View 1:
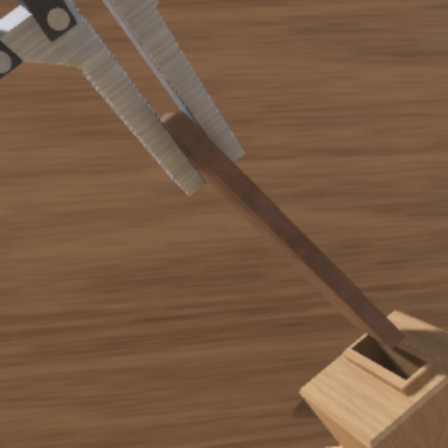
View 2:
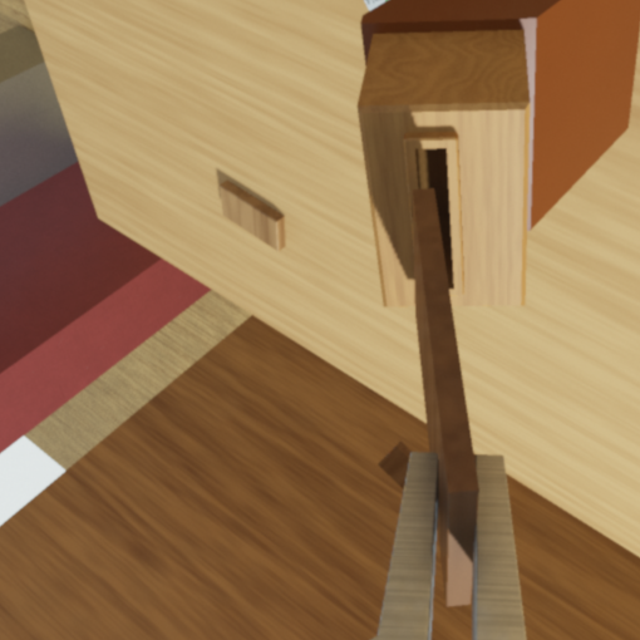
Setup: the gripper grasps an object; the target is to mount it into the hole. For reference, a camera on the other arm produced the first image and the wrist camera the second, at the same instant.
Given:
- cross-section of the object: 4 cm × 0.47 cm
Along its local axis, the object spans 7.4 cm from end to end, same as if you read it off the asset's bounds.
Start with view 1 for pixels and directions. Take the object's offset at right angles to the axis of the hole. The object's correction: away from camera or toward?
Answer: Toward the camera.
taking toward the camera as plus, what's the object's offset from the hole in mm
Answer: -6 mm
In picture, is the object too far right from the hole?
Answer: Yes
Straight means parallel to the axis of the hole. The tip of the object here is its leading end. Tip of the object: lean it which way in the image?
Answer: Left
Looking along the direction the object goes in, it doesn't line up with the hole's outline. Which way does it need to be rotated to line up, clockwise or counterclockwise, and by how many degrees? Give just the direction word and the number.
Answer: counterclockwise 3
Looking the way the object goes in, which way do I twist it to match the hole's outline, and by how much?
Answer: Counterclockwise, 3°
